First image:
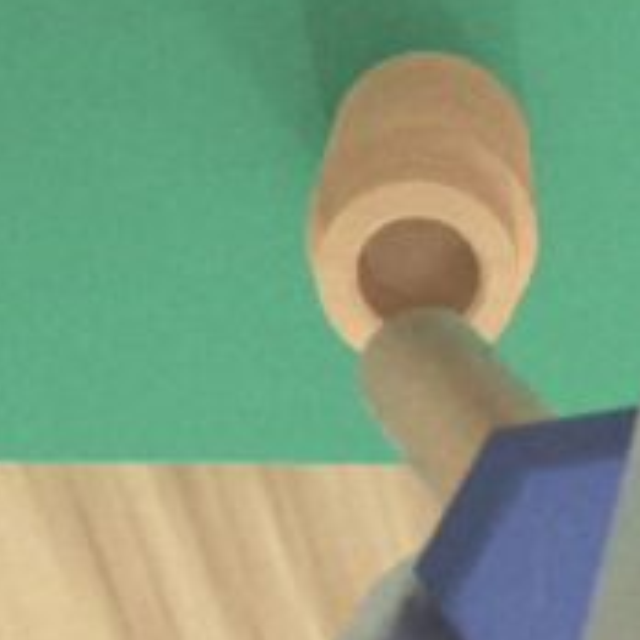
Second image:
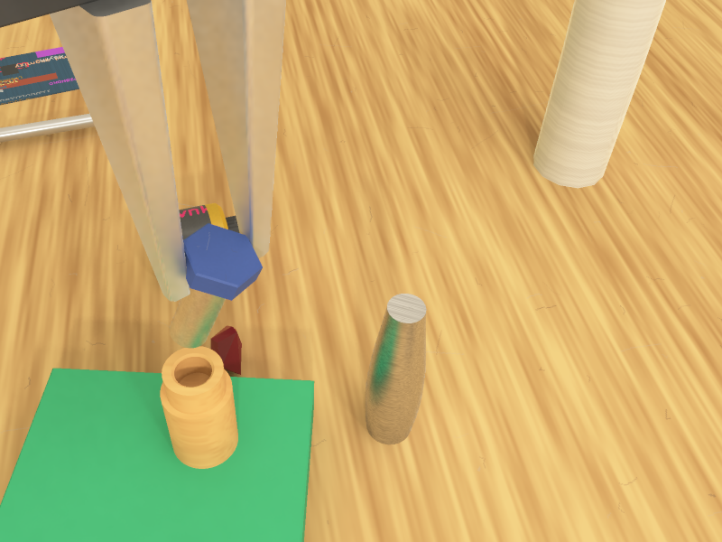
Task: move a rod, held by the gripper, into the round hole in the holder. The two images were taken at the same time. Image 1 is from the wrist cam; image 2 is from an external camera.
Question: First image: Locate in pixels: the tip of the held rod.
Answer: (421, 369)

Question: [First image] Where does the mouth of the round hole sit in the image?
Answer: (418, 278)

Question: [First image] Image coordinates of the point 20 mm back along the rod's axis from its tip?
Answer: (506, 471)

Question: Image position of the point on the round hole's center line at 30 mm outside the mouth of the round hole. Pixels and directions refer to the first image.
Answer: (405, 411)

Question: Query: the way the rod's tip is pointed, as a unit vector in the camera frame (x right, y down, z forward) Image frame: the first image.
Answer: [-0.41, -0.43, 0.80]

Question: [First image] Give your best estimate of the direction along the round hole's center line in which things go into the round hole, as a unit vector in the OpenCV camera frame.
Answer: [-0.06, -0.46, 0.89]

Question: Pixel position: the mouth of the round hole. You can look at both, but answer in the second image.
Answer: (192, 370)

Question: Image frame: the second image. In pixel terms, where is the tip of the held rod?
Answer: (188, 331)

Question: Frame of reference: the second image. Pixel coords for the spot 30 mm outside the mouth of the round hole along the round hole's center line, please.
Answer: (181, 309)

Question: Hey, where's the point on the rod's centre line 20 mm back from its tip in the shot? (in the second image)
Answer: (206, 292)

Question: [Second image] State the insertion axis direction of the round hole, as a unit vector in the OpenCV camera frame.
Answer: [-0.06, 0.69, 0.72]

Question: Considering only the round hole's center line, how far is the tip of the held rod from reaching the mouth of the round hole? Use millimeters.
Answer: 20 mm

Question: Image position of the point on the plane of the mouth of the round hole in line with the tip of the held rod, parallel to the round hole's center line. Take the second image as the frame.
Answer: (195, 371)

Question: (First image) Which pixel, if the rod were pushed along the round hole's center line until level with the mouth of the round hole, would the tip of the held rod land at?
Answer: (428, 284)

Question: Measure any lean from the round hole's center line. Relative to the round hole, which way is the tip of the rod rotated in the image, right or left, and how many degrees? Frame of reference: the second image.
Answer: Left, 20 degrees

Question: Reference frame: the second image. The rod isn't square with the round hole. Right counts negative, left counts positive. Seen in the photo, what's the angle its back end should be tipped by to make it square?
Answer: 20°

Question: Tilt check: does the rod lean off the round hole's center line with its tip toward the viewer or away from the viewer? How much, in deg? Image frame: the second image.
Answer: 7 deg away

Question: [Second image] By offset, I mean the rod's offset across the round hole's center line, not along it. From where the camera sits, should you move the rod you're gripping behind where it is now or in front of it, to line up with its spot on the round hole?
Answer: Behind

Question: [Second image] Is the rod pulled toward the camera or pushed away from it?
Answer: pulled
